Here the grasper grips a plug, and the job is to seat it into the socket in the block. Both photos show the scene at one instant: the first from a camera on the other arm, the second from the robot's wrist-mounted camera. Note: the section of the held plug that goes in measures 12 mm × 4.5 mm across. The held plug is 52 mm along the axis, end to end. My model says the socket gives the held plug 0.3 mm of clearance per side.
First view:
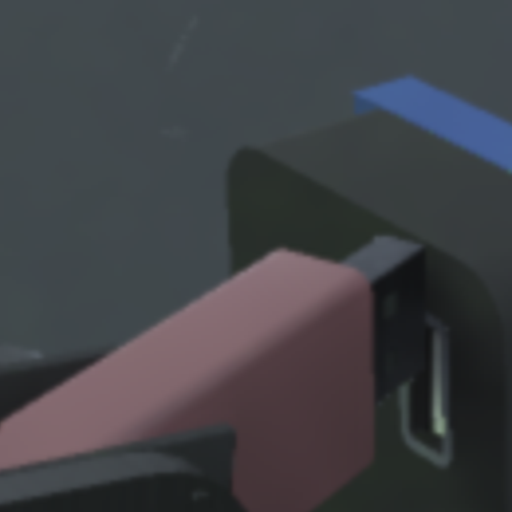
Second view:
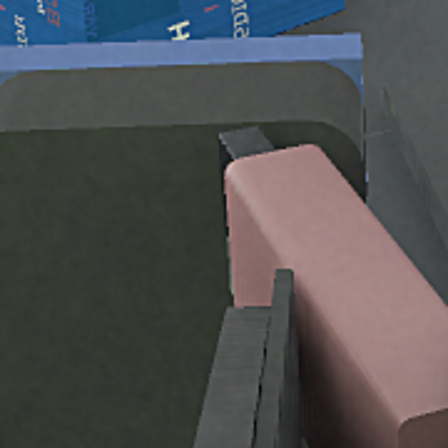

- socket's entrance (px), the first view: (424, 384)
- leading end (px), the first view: (405, 301)
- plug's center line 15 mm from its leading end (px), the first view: (305, 371)
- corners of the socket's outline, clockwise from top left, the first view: (406, 311), (441, 332), (443, 457), (409, 435)
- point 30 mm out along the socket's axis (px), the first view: (127, 499)
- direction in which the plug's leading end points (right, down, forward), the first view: [0.46, -0.33, 0.82]
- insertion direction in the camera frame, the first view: [0.74, -0.25, 0.62]
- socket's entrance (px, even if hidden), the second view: (261, 241)
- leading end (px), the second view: (241, 180)
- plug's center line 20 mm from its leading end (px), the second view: (304, 273)
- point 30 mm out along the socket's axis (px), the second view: (243, 416)
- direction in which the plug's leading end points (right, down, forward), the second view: [-0.35, -0.34, 0.87]
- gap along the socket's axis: 0.9 mm
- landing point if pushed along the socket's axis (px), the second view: (242, 176)
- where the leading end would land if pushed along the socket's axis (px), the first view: (413, 298)
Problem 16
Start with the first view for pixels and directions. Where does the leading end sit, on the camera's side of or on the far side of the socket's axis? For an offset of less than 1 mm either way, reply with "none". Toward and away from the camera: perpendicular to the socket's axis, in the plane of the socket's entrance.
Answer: camera's side
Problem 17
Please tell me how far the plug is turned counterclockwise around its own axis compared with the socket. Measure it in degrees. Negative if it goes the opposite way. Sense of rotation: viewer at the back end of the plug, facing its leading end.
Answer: 0
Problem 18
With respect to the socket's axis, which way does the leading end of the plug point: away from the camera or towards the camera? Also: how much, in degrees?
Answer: 17° away
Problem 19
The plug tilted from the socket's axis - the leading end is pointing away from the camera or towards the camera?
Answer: away
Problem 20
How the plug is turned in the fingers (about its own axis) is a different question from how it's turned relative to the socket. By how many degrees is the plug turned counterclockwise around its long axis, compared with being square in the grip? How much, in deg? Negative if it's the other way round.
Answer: 0
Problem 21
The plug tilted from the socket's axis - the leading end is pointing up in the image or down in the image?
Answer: up
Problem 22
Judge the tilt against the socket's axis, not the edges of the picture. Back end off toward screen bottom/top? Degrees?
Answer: Toward screen bottom, 11°
